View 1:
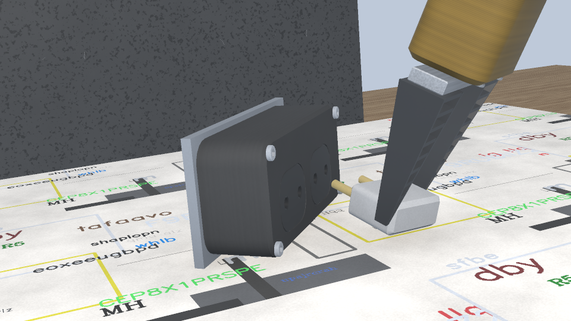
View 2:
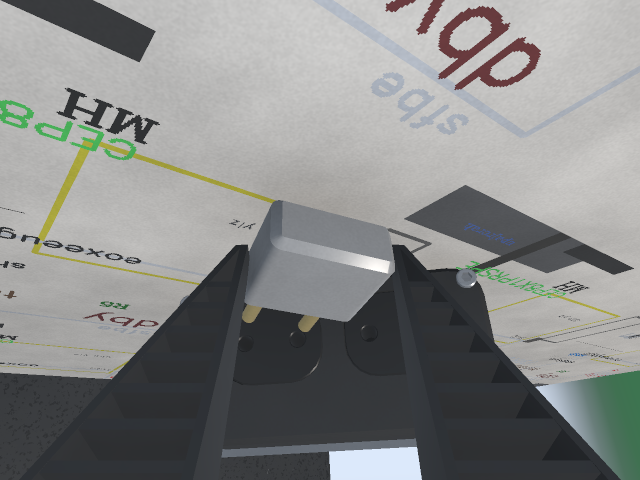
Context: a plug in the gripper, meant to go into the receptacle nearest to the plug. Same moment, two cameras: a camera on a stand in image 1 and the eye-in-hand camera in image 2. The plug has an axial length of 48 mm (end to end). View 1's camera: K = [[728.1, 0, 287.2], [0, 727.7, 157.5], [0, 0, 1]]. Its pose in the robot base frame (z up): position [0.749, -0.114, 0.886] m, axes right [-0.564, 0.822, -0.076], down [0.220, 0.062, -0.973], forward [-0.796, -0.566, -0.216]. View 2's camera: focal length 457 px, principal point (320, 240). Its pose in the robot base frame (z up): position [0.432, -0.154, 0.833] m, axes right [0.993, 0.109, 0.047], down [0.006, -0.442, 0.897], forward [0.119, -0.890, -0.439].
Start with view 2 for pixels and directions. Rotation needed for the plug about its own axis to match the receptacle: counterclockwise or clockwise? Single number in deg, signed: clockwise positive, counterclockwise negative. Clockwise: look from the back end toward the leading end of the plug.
-2
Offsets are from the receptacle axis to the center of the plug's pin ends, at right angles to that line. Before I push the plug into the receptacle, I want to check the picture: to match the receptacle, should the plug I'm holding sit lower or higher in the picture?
lower
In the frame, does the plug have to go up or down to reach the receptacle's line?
It has to go down in the frame.
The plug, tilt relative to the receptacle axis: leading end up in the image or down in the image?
Down
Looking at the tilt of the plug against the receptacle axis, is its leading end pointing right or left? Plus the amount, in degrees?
Left, 31 degrees
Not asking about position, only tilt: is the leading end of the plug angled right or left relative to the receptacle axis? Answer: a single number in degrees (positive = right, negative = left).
-31
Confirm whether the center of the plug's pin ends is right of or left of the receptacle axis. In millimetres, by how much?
Right, 5.6 mm
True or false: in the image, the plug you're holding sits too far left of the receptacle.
False
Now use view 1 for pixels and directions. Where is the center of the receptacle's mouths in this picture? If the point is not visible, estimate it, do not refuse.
(320, 174)
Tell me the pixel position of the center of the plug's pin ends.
(347, 181)
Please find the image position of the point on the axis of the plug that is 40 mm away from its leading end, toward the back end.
(404, 210)
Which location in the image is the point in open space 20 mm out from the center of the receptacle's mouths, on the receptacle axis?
(357, 174)
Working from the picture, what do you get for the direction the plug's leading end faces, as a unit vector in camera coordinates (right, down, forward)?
[-0.62, -0.32, 0.72]
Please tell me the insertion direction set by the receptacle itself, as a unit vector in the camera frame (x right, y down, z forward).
[-0.94, 0.00, 0.34]
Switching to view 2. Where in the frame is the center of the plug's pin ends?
(276, 322)
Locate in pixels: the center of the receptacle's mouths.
(271, 341)
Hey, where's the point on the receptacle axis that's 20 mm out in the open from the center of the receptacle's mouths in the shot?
(255, 326)
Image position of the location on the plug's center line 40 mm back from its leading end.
(325, 250)
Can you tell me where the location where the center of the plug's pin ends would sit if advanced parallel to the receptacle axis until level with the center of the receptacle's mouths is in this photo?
(286, 334)
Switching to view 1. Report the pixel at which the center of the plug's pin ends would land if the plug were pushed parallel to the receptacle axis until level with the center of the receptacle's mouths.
(317, 180)
